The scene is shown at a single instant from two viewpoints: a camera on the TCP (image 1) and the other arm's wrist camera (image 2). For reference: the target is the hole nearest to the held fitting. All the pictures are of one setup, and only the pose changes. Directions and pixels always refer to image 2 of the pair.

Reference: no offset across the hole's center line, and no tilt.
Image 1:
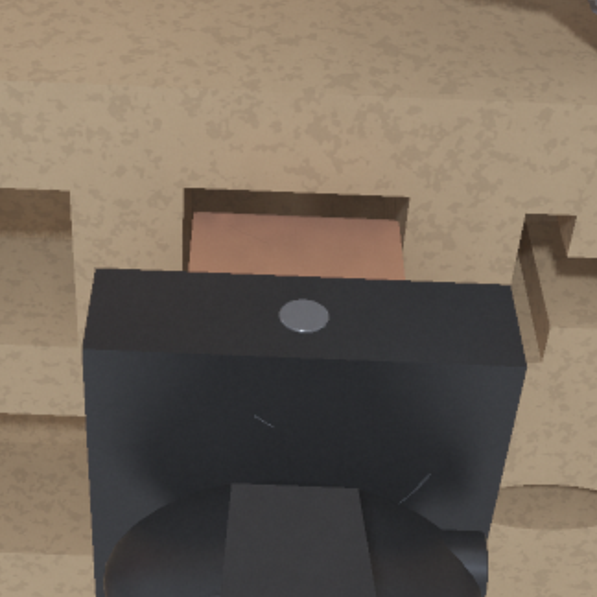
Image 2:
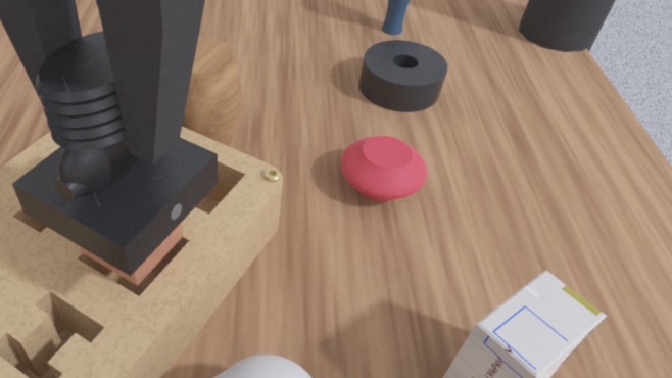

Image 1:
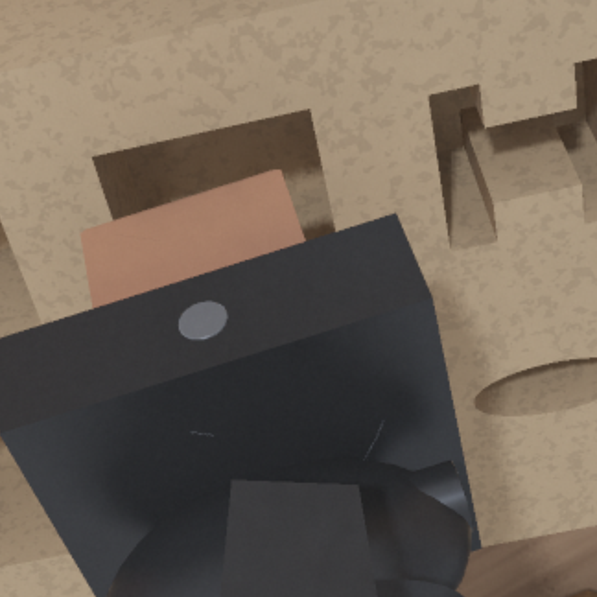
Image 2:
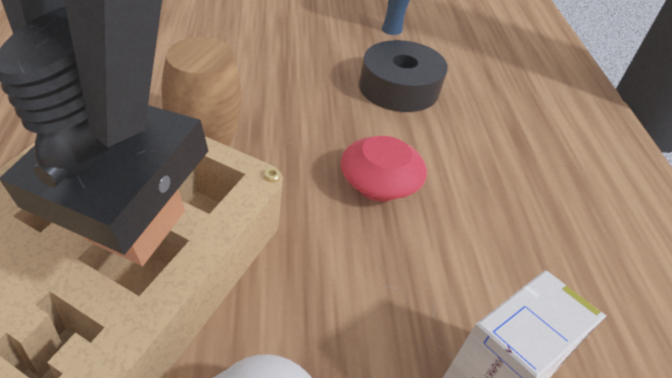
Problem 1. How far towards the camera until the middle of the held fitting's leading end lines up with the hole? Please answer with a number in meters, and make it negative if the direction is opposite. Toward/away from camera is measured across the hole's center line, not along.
0.0019
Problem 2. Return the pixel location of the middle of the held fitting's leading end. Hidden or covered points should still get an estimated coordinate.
(136, 227)
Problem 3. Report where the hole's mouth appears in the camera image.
(134, 249)

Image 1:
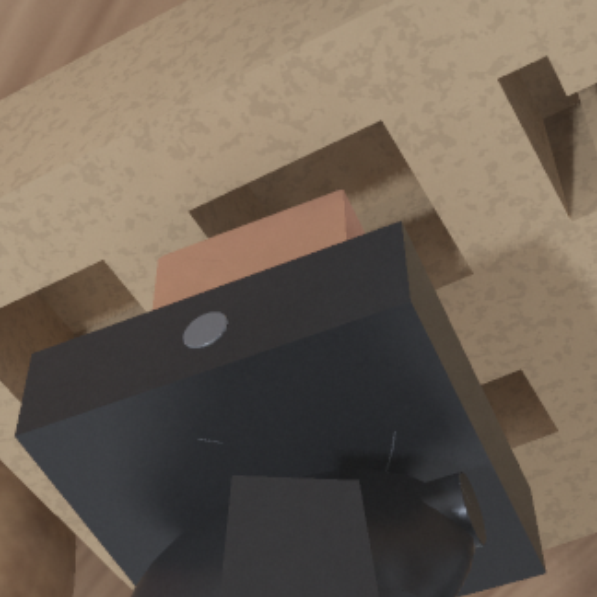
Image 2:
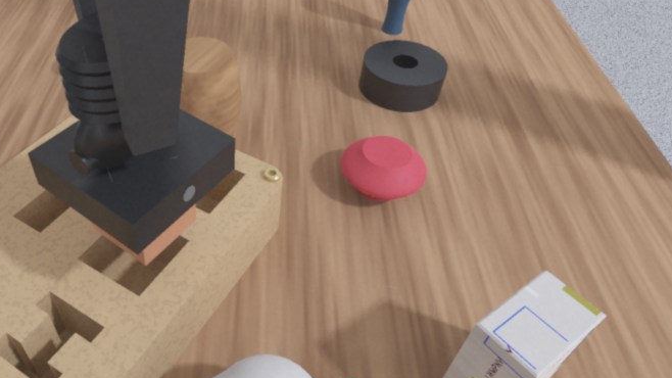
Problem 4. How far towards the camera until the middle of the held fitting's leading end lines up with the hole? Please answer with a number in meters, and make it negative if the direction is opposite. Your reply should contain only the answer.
0.0027
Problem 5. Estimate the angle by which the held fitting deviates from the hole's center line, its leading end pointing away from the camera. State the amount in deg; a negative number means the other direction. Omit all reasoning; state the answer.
1
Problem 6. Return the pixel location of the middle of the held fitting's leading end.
(145, 225)
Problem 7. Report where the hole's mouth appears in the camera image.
(134, 249)

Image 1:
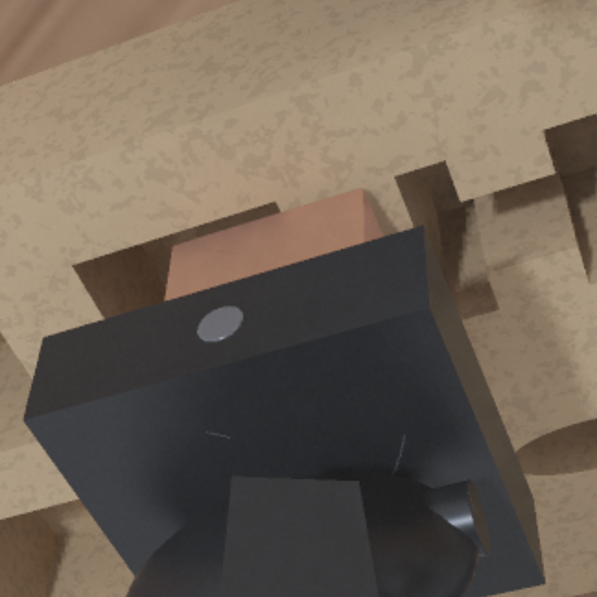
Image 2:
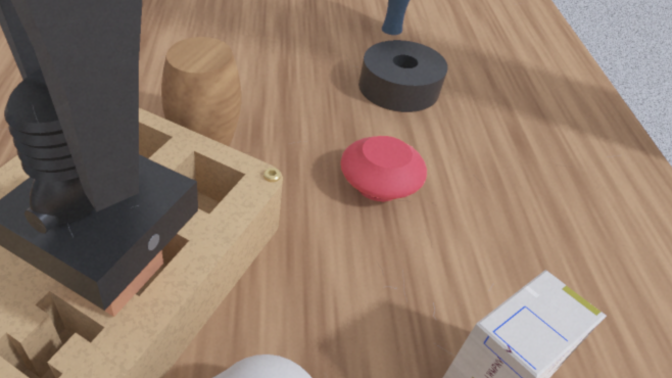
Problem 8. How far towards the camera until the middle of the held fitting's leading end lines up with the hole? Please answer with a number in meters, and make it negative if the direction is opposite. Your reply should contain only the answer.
-0.0082
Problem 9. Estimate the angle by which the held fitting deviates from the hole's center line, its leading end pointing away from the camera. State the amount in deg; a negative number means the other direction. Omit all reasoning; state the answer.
-1
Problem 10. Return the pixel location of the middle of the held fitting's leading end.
(111, 274)
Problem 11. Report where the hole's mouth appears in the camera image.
(134, 249)

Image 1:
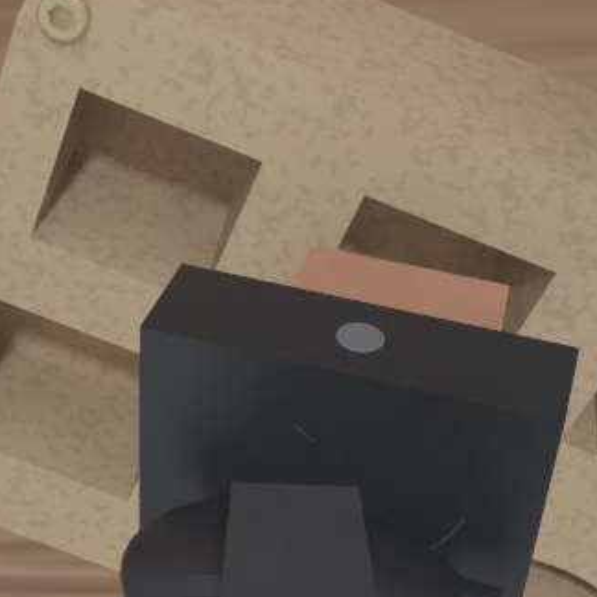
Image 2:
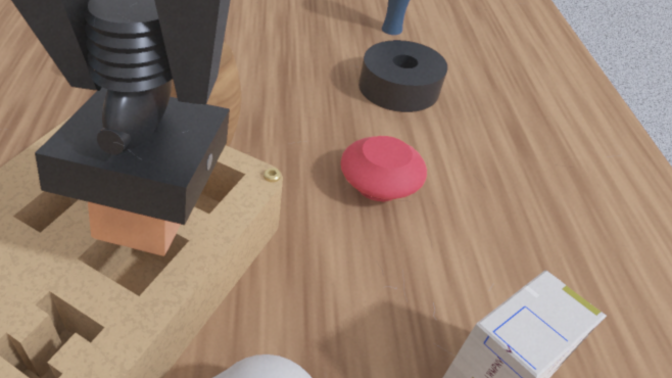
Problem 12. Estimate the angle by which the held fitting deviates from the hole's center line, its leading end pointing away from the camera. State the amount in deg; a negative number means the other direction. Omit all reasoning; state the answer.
-6
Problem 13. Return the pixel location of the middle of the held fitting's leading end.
(142, 223)
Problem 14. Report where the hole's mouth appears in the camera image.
(134, 249)

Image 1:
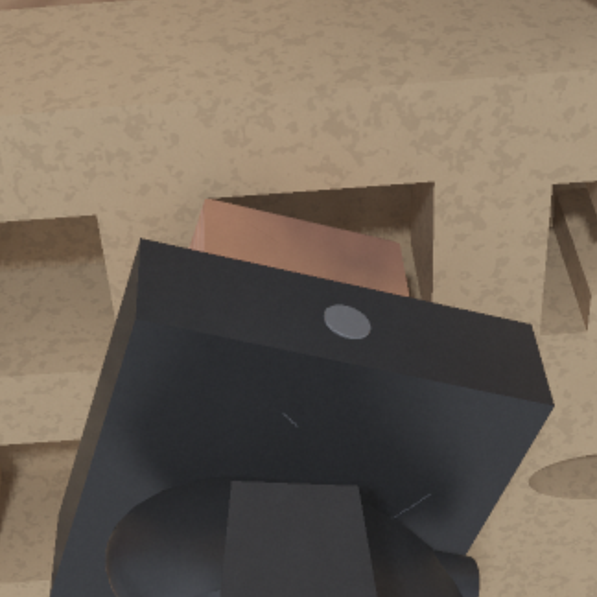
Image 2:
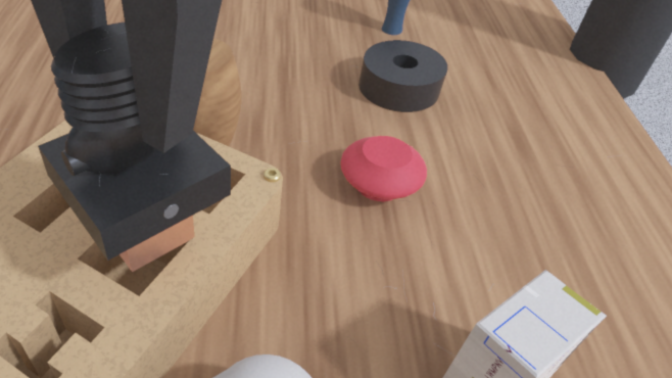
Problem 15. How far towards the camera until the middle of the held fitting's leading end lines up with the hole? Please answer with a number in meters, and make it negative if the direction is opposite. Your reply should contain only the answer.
0.0044
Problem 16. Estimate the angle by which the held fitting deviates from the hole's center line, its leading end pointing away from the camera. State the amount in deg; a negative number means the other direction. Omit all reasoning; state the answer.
0
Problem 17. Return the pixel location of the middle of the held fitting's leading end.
(146, 233)
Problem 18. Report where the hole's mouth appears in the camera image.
(134, 249)
